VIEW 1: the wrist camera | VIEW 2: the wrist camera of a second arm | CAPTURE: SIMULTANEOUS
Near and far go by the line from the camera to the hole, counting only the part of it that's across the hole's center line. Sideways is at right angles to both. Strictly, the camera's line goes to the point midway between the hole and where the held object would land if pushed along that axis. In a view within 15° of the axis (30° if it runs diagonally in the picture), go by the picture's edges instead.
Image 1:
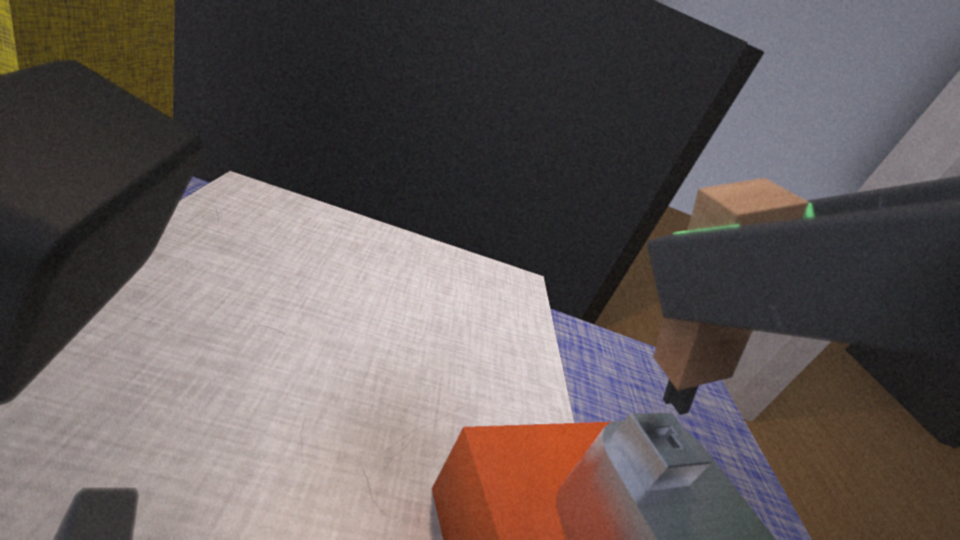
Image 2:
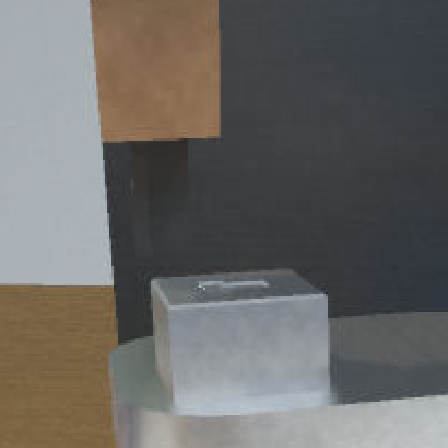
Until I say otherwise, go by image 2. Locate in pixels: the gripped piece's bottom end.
(162, 242)

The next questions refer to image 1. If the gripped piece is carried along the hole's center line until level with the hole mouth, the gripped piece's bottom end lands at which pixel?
(669, 415)

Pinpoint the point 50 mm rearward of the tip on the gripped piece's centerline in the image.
(724, 272)

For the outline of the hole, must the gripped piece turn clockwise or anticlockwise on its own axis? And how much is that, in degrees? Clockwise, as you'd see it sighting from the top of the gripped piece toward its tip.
Anticlockwise, 4°

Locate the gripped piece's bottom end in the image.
(677, 405)

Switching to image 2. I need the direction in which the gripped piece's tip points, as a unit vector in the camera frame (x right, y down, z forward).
[-0.03, 0.73, 0.68]

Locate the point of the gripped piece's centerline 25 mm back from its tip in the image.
(152, 32)

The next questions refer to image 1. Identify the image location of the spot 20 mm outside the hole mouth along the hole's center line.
(712, 389)

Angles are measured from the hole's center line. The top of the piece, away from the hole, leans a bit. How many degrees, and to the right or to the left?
12° to the left

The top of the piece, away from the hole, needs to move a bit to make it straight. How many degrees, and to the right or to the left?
12° to the right

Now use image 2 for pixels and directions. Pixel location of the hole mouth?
(234, 285)

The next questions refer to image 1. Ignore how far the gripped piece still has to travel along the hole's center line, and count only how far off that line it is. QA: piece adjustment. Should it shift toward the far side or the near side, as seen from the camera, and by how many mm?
Near side, 9 mm

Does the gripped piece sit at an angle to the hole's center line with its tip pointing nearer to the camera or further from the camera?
Further

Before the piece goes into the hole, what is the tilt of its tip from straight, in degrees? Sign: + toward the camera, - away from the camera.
-21°

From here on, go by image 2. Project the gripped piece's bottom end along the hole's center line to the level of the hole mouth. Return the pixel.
(165, 280)

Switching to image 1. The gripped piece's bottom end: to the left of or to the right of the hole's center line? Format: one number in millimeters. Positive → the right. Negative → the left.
-4

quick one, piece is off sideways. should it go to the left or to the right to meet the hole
to the right

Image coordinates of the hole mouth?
(670, 437)
